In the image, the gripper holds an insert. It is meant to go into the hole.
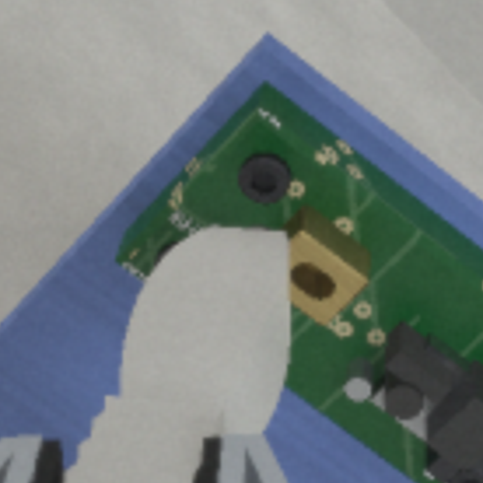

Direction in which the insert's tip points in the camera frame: [0.19, -0.30, 0.93]
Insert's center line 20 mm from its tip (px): [214, 335]
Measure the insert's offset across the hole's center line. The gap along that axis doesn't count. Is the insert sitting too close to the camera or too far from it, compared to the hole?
Too close
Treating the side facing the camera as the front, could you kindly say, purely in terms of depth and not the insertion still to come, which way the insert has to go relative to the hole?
Toward the back
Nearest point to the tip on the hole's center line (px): [310, 294]
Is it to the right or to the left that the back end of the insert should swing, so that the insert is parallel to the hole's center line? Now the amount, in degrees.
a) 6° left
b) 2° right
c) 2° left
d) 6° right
d
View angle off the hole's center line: 33°
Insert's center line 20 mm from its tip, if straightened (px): [234, 348]
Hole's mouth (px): [312, 281]
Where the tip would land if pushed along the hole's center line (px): [262, 220]
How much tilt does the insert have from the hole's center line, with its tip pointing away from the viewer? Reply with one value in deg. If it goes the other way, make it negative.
3
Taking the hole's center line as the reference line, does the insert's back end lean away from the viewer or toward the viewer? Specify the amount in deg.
3° toward
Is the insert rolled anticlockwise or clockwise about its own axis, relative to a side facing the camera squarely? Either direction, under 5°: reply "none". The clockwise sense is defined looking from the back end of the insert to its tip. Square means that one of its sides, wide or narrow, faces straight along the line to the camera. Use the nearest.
Anticlockwise
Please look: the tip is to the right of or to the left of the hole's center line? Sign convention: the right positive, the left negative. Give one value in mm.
-6.3
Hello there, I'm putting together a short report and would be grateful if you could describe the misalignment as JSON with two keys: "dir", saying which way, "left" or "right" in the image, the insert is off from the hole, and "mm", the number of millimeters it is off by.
{"dir": "left", "mm": 6.3}
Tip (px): [259, 233]
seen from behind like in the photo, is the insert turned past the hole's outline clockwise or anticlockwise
anticlockwise
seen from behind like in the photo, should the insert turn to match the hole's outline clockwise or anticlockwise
clockwise
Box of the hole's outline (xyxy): [289, 262, 335, 300]
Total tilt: 6°
